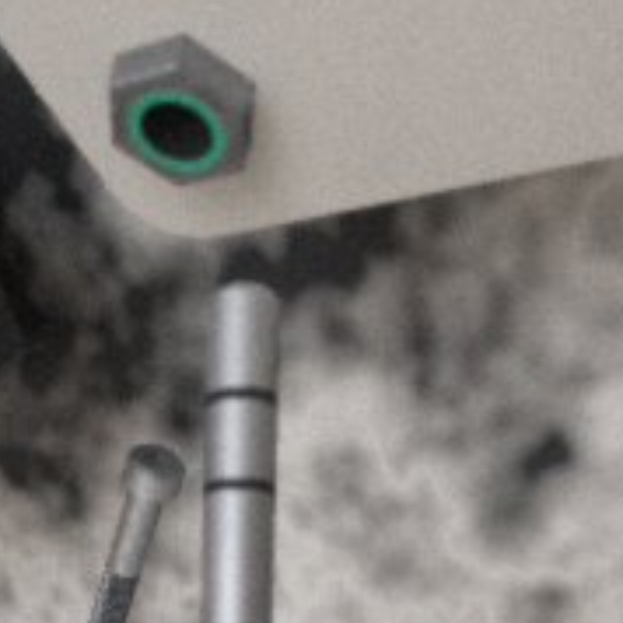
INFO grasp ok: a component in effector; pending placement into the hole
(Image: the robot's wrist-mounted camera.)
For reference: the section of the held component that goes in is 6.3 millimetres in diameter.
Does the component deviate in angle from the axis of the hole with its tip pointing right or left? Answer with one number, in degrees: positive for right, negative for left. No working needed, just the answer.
-13
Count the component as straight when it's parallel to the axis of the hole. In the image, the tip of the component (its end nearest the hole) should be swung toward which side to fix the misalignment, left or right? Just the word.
right
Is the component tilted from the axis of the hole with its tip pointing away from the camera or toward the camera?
Toward
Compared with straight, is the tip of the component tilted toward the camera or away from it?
The tip is tilted 10° toward the camera.
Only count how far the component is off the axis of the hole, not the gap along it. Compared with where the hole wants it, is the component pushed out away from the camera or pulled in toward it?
Pulled in
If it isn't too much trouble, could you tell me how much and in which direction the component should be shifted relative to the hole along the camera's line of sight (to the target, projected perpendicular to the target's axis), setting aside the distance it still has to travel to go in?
1 mm away from the camera
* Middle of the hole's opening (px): [176, 131]
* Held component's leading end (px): [244, 293]
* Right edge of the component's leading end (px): [269, 295]
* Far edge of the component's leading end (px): [239, 304]
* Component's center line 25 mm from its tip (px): [237, 587]
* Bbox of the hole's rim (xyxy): [139, 100, 213, 161]
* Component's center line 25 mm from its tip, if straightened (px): [177, 560]
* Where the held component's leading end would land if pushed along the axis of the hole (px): [279, 152]
